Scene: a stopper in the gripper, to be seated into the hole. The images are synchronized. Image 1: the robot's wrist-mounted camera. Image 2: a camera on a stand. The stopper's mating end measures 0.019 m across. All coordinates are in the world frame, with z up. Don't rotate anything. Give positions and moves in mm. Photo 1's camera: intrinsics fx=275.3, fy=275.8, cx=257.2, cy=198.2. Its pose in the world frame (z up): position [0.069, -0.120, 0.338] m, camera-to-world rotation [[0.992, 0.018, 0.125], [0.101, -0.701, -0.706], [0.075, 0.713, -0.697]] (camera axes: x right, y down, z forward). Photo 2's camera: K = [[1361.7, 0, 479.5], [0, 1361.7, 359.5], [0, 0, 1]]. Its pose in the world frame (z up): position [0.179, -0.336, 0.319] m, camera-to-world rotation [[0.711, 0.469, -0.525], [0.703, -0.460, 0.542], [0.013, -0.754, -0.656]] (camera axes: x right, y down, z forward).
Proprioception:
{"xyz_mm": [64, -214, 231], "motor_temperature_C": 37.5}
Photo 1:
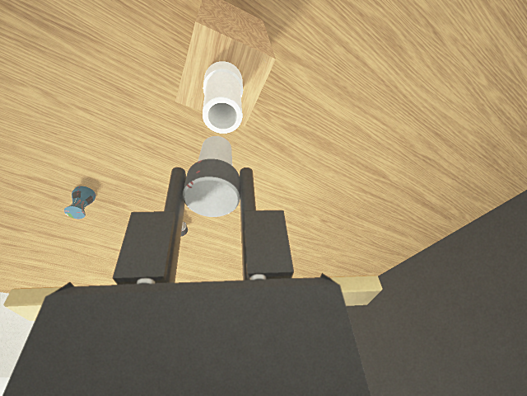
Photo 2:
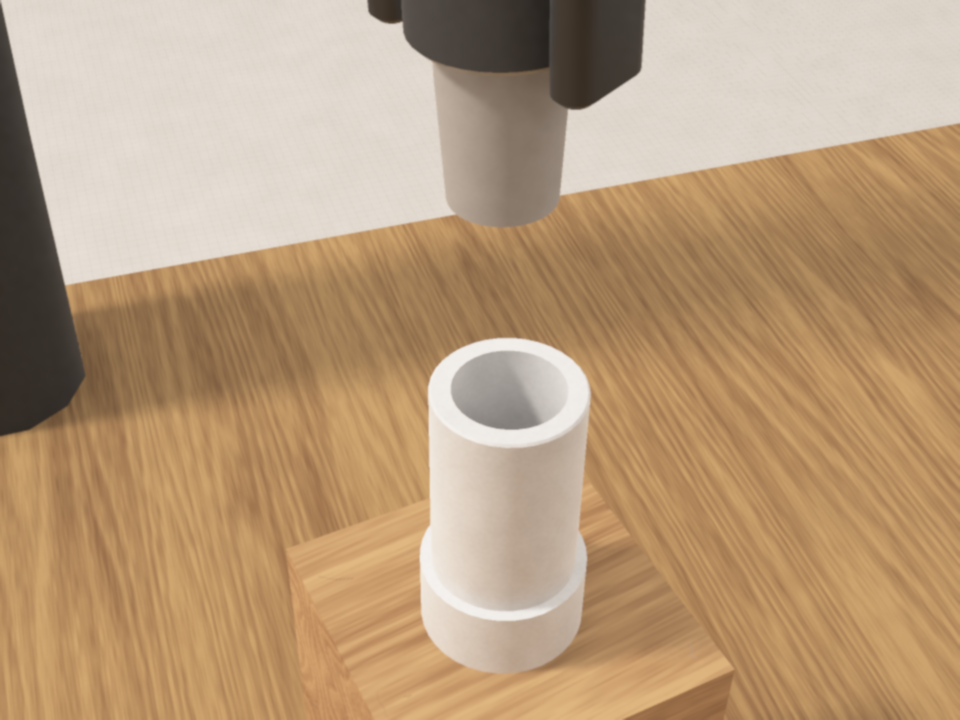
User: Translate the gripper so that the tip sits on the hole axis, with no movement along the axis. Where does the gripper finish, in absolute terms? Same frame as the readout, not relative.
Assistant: [67, -214, 231]
